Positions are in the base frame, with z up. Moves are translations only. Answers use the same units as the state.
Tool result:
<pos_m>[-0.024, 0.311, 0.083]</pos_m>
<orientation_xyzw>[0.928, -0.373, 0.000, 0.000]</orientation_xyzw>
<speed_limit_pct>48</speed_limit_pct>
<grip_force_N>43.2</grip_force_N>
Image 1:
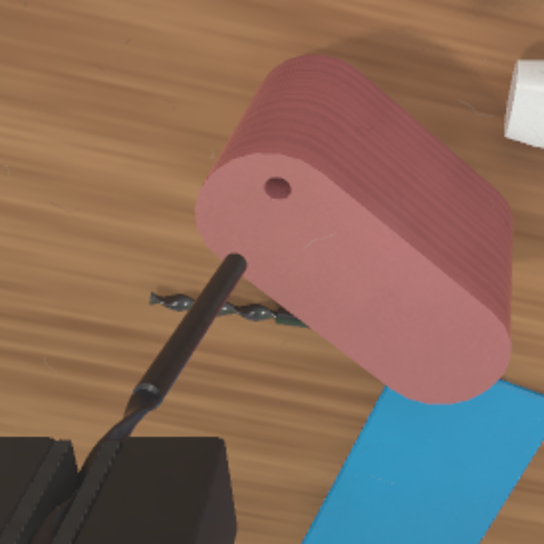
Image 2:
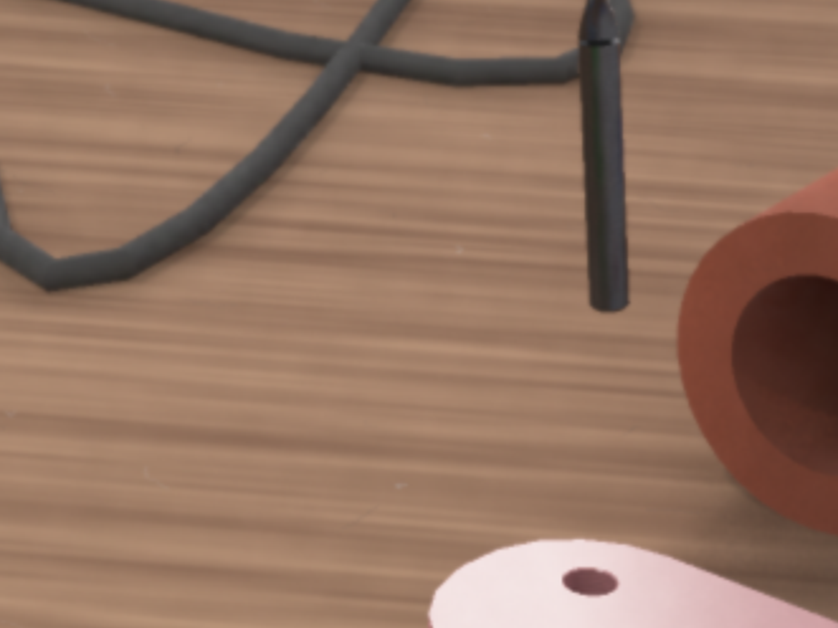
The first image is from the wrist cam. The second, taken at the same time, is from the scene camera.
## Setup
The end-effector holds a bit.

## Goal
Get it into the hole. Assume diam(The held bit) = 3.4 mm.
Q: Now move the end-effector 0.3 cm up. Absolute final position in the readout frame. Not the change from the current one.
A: [-0.024, 0.311, 0.086]
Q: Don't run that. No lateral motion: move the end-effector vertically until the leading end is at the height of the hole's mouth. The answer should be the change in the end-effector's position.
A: [0.000, 0.000, -0.022]
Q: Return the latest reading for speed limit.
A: 48%
